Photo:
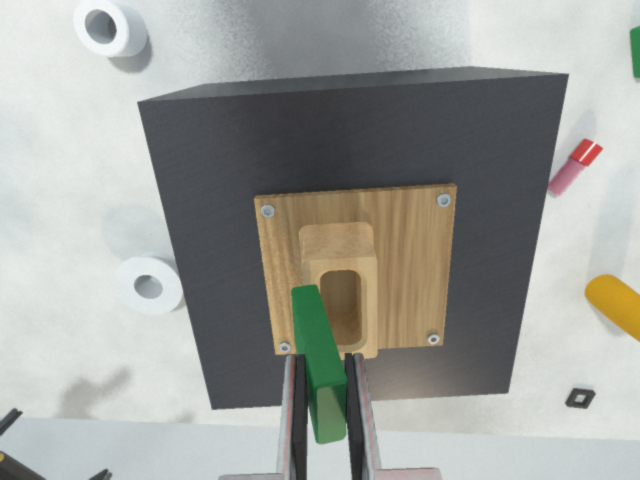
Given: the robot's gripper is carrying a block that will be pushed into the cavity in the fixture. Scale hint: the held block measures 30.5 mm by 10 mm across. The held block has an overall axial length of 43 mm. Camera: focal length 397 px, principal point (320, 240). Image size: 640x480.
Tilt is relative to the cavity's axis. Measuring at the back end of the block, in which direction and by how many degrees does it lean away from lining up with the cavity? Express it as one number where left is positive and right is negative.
-11°
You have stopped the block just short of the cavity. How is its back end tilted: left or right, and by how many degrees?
Right, 11°
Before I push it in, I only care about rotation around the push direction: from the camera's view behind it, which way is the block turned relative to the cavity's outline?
Clockwise
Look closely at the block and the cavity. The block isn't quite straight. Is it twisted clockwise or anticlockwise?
clockwise
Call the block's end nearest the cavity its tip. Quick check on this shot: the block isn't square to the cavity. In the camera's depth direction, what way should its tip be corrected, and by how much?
Away from the camera, 9°
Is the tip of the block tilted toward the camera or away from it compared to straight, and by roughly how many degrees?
Toward the camera, 9°
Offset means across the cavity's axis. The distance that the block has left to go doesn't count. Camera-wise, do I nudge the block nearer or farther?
farther
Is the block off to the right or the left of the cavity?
It's off to the left.
